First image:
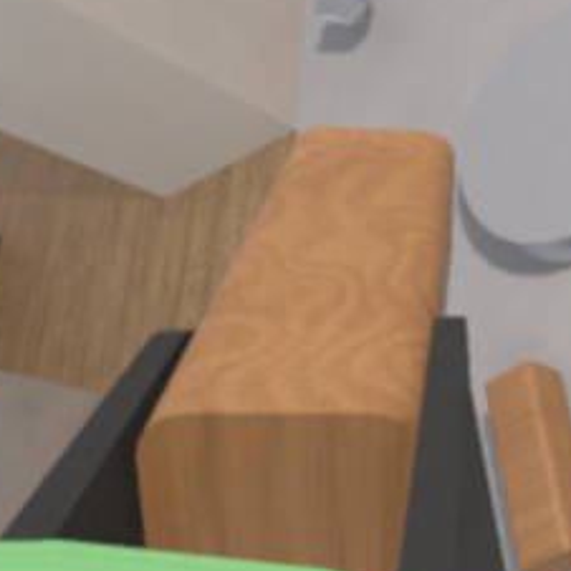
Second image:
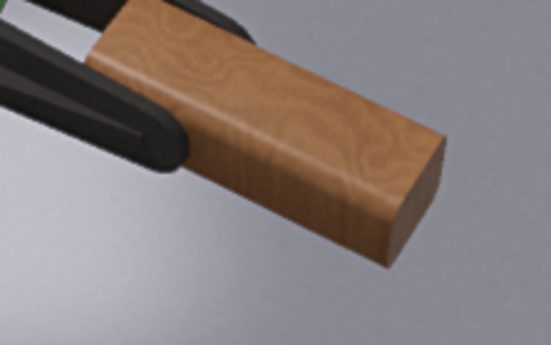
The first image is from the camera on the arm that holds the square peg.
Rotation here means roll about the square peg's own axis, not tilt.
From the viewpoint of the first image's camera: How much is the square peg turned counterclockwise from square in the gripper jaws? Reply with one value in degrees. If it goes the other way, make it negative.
-5

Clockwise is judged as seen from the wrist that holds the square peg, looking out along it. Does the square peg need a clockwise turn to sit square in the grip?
no

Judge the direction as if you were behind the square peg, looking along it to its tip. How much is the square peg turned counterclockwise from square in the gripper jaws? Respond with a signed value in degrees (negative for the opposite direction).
-5
